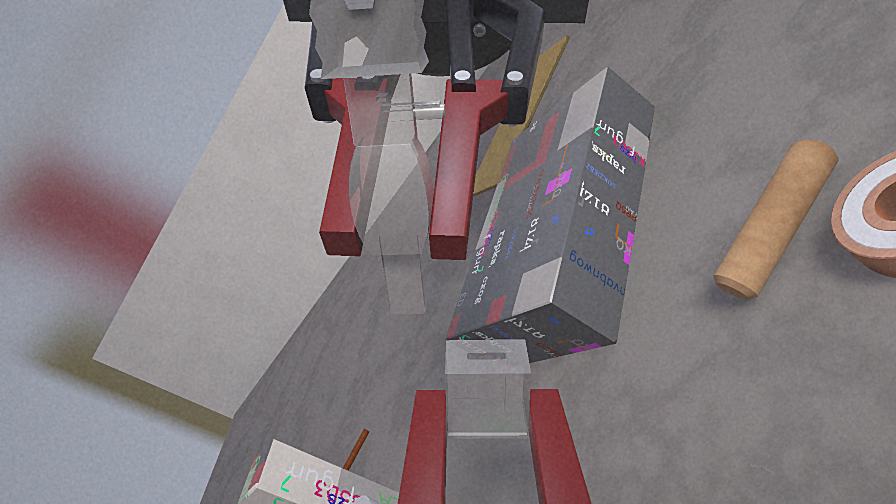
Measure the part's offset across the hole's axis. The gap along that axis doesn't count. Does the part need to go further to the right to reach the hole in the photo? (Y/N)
Y
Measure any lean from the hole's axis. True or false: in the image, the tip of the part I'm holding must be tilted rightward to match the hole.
False
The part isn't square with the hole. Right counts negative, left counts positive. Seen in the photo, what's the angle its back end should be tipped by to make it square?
-2°
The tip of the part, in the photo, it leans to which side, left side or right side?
right
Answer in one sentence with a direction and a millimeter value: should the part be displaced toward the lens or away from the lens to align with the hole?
It should be displaced 4 mm toward the lens.
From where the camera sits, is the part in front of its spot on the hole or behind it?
behind
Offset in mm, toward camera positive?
-4 mm
